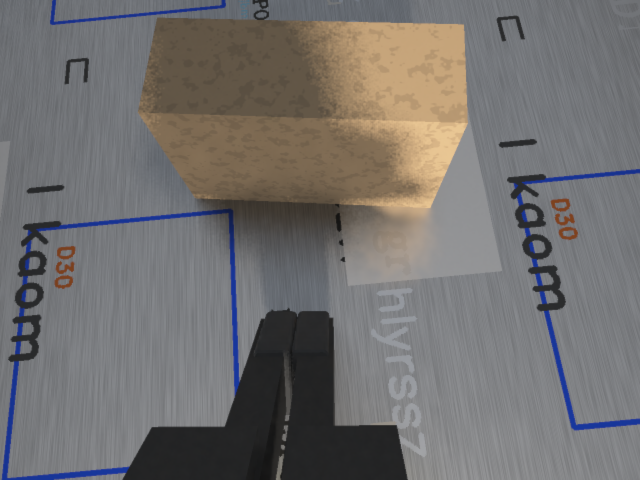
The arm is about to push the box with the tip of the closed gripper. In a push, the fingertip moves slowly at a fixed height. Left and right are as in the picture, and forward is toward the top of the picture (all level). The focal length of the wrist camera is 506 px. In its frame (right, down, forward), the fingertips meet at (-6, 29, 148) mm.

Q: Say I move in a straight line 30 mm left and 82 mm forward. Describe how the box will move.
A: It slides, and turns clockwise by about 40° (seen from above).

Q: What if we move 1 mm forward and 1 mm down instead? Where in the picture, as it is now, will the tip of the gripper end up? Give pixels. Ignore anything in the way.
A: (298, 336)

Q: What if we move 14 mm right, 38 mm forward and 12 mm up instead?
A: (346, 203)
